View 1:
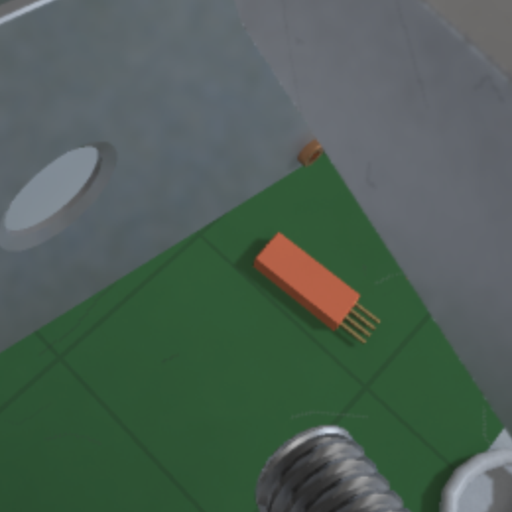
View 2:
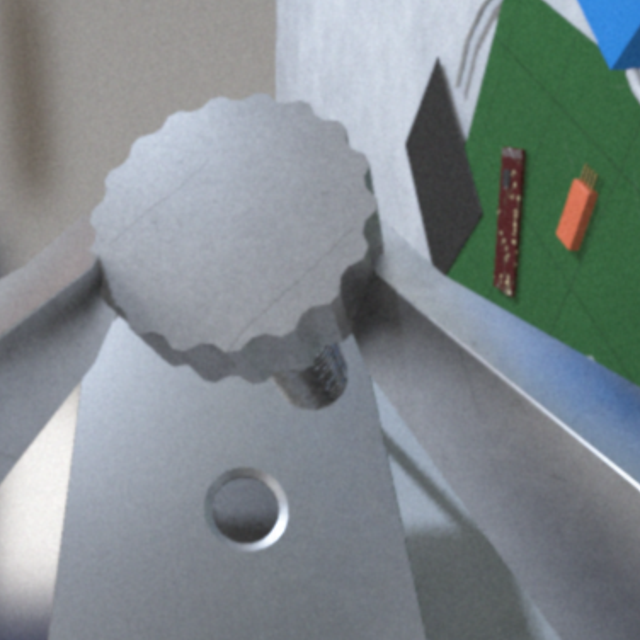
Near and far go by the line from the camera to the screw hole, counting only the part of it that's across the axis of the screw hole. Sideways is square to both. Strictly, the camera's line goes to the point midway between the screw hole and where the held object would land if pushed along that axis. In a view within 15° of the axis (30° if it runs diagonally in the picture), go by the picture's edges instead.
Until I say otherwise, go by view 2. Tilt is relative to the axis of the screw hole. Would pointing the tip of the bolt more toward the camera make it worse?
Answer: No

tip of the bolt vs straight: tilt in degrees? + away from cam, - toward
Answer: +17°

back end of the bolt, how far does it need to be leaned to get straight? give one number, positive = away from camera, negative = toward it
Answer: +17°

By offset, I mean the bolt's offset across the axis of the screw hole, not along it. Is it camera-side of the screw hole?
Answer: No.

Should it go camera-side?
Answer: Yes.

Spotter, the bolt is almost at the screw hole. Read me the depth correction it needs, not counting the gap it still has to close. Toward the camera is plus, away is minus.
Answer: +13.4 mm

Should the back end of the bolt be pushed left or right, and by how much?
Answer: Right, 13°

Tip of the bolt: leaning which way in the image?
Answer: Right

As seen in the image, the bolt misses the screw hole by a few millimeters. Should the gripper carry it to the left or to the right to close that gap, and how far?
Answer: To the left, 11.3 mm

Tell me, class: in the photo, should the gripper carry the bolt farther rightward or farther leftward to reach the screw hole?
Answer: It should carry it farther leftward.
